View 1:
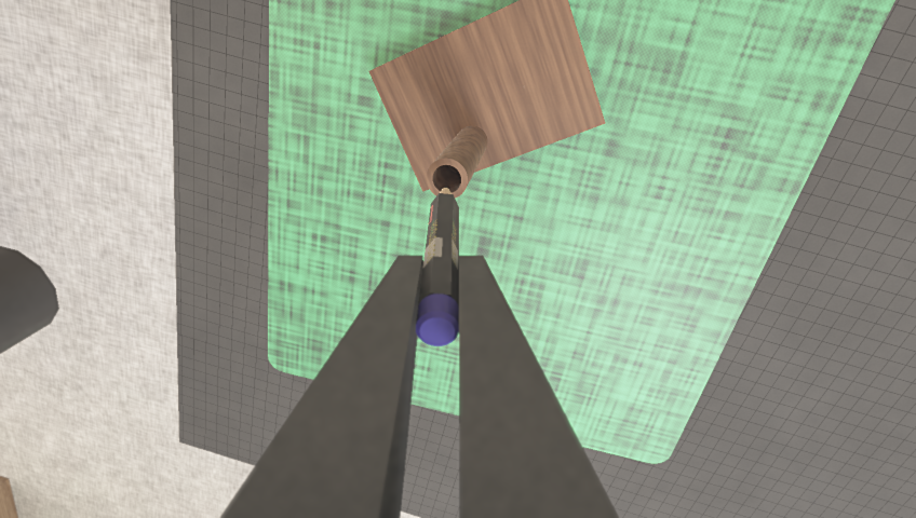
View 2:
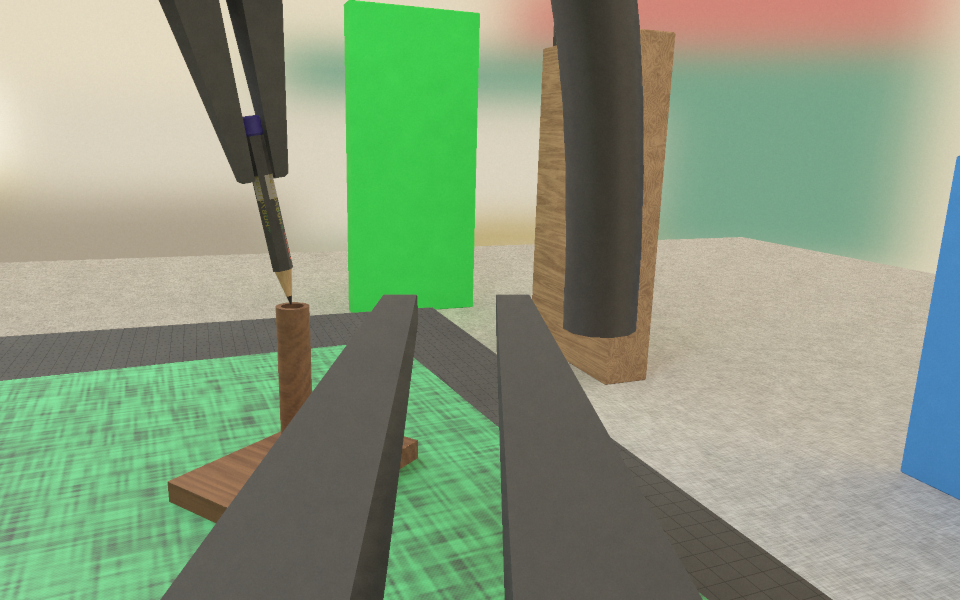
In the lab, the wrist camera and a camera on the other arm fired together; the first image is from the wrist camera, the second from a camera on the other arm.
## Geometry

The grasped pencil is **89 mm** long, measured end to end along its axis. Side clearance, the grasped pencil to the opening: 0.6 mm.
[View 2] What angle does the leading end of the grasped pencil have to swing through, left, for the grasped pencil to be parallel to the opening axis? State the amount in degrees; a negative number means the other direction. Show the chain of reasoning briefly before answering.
Leading end at (291, 304)
50 mm back along its center line: (267, 202)
If it were straight, that would be at (287, 200)
The difference has a component of 19.5 px left
At about 2.22 px/mm, that's 19.5 / 2.22 = 8.8 mm
Its tail end leans asin(8.8 / 50) = 10° that way, so its leading end points right
Answer: 10
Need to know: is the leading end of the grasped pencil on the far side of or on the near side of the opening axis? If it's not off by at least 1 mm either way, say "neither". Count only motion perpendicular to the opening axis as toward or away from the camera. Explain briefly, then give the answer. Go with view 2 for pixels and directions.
View 2: leading end at (291, 304), opening at (292, 305)
View 1: leading end at (445, 187), opening at (446, 179)
Let g be the gap along the axis, d the offset away from view 2's camera, and s the offset to the right in view 2
s ≈ -0.7 mm
In view 2 it looks 0.9 mm out along the axis: 0.97 g + 0.23 d = 0.9
In view 1 it looks 2.7 mm out along the axis: 0.32 g + 0.92 d + 0.21 s = 2.7
Solving: g = 0.2 mm, d = 3.0 mm
Answer: far side
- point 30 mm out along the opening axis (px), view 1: (430, 204)
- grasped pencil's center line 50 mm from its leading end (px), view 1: (442, 248)
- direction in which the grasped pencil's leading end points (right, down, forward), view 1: [0.00, -0.48, 0.88]
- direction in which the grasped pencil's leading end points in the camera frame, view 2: [0.15, 0.96, 0.25]
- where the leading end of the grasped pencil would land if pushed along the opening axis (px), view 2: (291, 304)
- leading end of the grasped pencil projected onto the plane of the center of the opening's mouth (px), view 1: (446, 186)
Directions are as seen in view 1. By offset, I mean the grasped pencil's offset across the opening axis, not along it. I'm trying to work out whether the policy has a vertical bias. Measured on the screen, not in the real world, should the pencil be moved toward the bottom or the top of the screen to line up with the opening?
Top
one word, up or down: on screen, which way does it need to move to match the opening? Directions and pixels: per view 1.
up
